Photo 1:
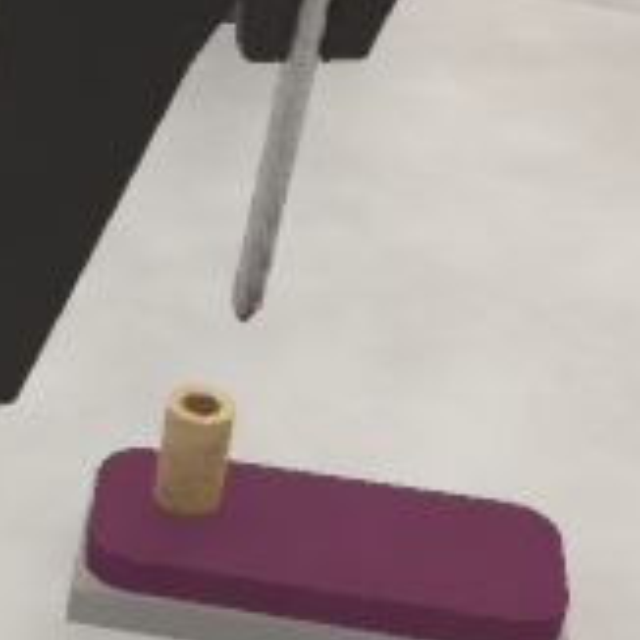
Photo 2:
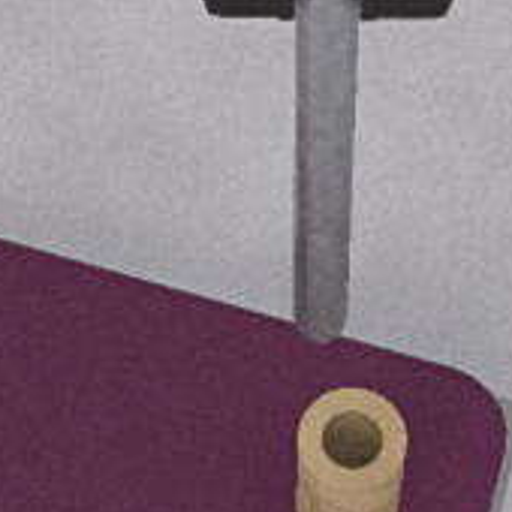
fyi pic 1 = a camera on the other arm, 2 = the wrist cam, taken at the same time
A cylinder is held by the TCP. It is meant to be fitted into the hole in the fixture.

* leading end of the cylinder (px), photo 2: (320, 335)
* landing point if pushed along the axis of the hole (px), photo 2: (317, 414)
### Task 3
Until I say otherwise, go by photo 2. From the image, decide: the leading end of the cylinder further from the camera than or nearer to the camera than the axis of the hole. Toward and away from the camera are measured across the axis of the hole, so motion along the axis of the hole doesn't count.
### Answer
further
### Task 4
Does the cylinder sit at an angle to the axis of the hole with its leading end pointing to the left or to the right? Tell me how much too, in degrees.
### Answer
1 degree right
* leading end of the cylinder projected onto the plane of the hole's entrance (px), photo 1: (227, 412)
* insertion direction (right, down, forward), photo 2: [-0.02, 0.59, 0.81]
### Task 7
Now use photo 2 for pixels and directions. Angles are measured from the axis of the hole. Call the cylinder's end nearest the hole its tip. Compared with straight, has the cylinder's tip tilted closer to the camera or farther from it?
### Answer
Closer to the camera.
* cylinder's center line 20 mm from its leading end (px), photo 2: (322, 209)
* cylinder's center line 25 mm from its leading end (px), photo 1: (272, 185)
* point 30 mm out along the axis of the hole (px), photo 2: (363, 300)
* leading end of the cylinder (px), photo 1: (242, 317)
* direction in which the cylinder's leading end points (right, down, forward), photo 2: [-0.02, 0.67, 0.74]
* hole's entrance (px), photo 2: (352, 438)
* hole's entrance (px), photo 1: (201, 403)
